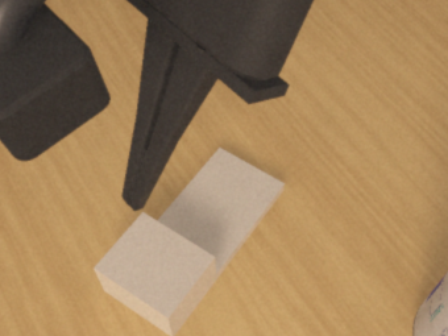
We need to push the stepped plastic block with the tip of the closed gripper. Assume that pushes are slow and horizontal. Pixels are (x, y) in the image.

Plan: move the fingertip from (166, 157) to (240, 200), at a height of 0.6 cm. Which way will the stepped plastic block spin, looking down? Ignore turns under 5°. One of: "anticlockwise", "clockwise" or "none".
clockwise
